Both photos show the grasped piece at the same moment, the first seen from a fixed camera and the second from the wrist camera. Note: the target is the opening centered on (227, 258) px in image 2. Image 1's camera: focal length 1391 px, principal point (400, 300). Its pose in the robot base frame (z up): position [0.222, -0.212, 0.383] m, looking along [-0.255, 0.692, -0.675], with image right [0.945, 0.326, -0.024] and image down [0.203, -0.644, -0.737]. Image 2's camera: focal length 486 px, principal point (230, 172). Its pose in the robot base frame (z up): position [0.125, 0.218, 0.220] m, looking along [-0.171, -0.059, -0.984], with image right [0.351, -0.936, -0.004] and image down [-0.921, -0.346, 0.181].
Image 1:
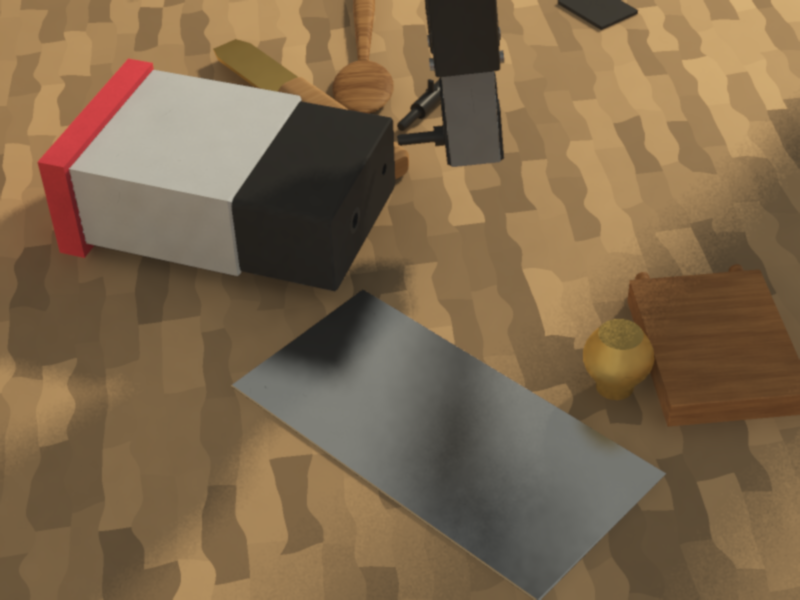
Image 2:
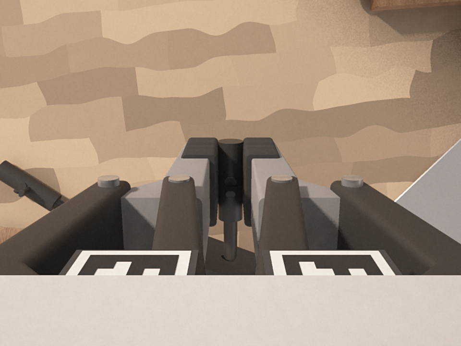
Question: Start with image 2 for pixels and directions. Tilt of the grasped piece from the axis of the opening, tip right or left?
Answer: right

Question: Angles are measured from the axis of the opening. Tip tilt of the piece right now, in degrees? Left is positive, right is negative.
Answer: -20°

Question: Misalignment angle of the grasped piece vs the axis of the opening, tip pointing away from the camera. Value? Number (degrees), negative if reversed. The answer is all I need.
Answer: +8

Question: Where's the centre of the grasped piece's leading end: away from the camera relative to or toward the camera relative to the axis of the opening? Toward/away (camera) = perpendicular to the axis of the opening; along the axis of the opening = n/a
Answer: toward

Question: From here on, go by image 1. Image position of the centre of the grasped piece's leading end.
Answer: (397, 140)

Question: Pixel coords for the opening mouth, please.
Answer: (384, 169)

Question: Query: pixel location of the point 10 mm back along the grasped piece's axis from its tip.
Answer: (423, 137)

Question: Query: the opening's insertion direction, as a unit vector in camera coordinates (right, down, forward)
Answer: [-0.95, -0.20, 0.26]

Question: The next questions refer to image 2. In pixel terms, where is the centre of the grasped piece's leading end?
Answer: (230, 258)

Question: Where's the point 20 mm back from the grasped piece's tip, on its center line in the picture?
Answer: (230, 200)

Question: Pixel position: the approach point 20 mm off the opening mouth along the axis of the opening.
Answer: (247, 208)

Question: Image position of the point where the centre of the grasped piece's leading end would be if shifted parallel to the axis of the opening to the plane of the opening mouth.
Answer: (224, 273)

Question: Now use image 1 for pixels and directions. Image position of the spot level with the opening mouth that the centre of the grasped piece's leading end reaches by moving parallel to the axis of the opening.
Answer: (383, 137)
